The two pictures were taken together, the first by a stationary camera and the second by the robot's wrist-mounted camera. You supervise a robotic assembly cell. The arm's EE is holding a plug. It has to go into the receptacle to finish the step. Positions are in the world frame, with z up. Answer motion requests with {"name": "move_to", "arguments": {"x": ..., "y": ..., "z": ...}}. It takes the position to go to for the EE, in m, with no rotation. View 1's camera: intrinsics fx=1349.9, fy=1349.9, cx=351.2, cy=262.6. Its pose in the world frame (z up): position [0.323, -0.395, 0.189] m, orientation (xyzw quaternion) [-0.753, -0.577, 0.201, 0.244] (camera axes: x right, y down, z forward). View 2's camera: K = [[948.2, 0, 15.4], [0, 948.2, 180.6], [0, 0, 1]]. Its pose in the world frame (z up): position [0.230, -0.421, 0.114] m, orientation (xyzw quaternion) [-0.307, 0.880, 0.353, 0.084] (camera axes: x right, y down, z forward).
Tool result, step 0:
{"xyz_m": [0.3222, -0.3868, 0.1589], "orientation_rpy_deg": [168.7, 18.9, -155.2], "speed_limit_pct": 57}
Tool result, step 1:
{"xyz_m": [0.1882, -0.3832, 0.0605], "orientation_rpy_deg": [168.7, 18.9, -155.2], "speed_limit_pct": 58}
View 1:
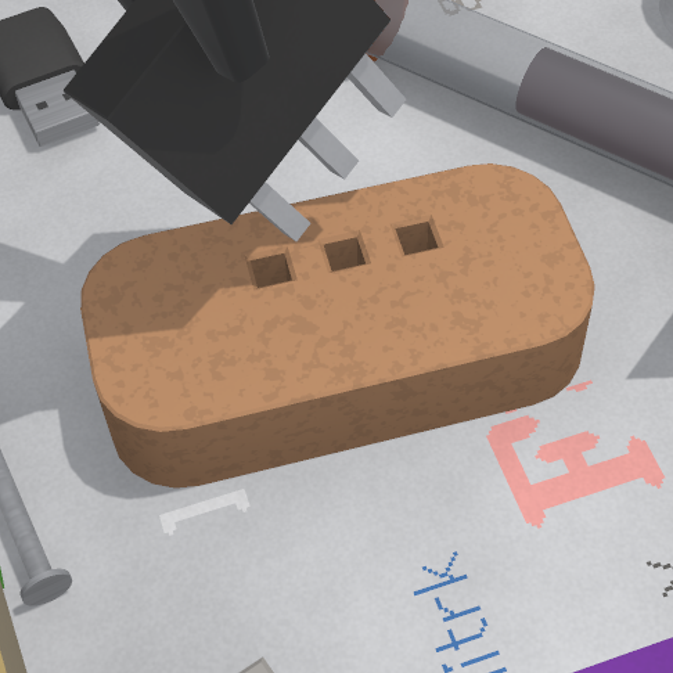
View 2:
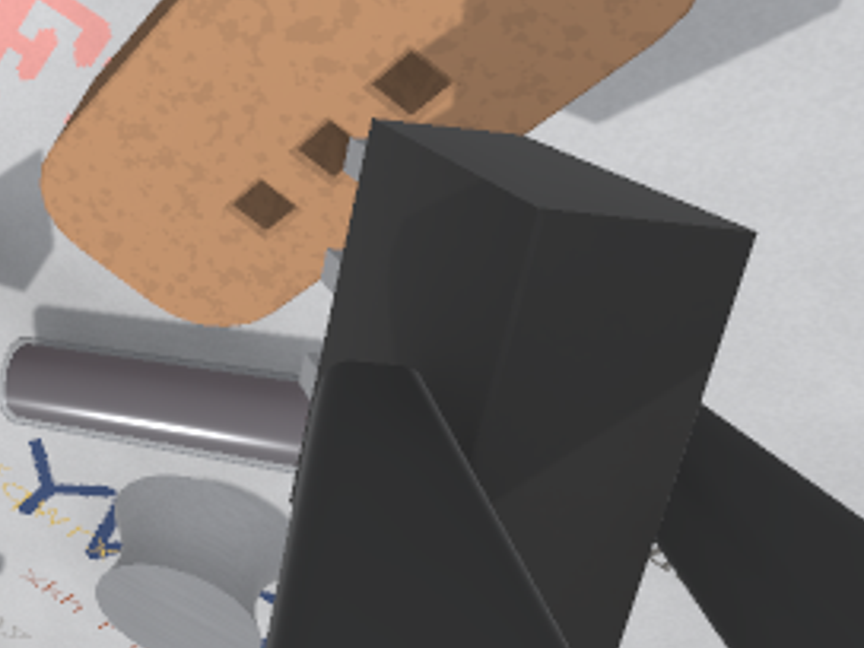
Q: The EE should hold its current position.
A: {"name": "move_to", "arguments": {"x": 0.1882, "y": -0.3832, "z": 0.0605}}

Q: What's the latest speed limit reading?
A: 58%

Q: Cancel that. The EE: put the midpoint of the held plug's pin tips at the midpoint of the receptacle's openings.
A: {"name": "move_to", "arguments": {"x": 0.1933, "y": -0.3850, "z": 0.0461}}
